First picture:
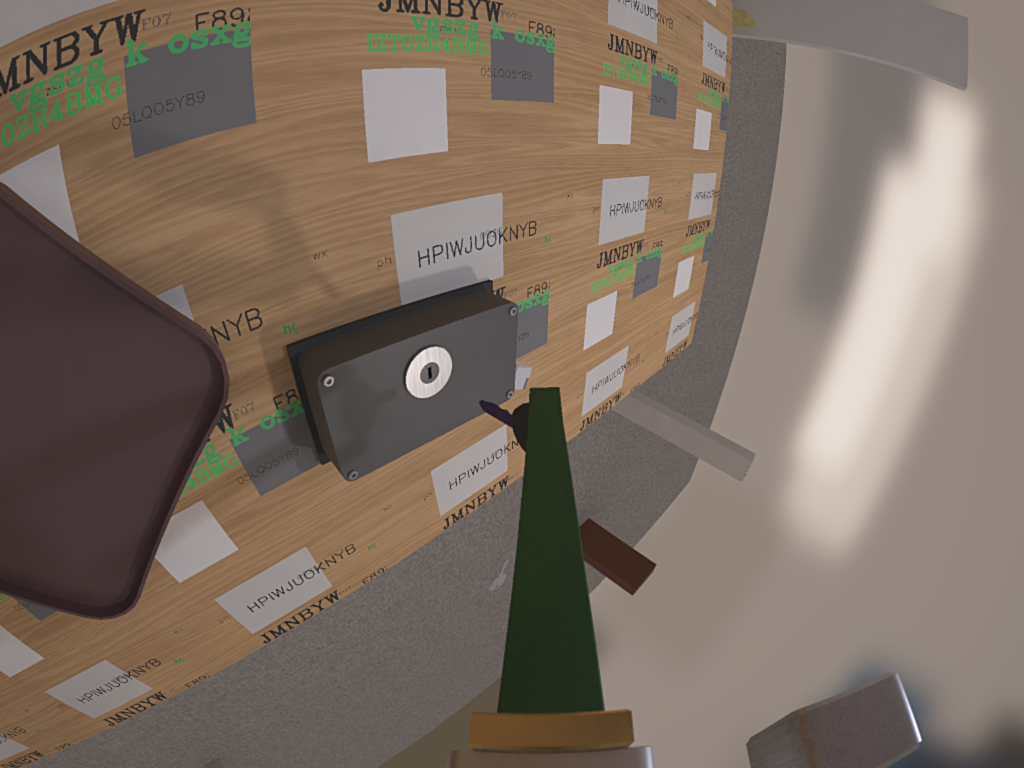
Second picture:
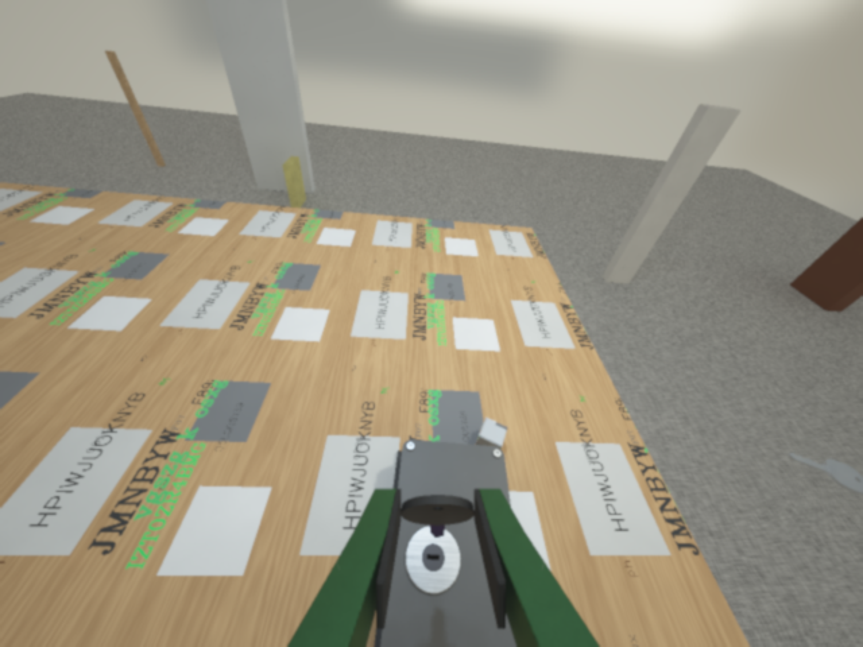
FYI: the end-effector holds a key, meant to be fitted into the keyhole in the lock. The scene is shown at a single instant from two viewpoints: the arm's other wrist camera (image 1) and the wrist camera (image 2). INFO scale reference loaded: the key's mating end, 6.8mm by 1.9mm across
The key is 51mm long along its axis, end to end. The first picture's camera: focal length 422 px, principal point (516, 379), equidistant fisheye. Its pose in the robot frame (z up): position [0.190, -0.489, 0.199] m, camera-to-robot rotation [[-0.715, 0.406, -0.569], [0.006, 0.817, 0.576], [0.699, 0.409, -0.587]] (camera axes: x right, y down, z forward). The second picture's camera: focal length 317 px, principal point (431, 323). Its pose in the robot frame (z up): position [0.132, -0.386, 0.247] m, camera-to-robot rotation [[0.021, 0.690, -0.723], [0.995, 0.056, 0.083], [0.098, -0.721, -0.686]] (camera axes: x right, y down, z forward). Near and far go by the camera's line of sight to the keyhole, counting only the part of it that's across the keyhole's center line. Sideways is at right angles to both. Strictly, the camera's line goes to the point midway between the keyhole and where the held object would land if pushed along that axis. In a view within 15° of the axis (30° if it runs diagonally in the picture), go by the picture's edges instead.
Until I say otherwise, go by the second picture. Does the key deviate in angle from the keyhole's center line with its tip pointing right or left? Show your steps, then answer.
Tip at (436, 535)
50 mm back along its center line: (437, 499)
If it were straight, that would be at (451, 498)
The difference has a component of 13.7 px left
At about 2.79 px/mm, that's 13.7 / 2.79 = 4.9 mm
Its rear end leans asin(4.9 / 50) = 6° that way, so its tip points right
So: right
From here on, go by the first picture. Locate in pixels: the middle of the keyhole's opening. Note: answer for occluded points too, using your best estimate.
(429, 373)
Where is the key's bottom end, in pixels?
(480, 402)
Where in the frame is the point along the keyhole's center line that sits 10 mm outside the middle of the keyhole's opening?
(440, 380)
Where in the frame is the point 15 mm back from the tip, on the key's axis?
(501, 414)
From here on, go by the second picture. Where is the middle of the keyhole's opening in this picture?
(433, 557)
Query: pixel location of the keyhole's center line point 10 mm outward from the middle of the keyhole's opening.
(435, 553)
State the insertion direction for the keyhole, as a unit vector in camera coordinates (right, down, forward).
[-0.10, 0.72, 0.69]
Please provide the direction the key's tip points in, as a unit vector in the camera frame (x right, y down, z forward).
[0.00, 0.72, 0.70]
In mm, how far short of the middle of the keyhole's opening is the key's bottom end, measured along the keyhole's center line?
41.5 mm
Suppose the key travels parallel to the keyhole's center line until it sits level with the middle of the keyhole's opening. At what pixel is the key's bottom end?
(428, 554)
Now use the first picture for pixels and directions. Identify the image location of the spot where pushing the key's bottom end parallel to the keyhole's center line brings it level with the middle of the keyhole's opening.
(430, 367)
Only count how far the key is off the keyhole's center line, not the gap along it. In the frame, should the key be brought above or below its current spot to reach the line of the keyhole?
Below
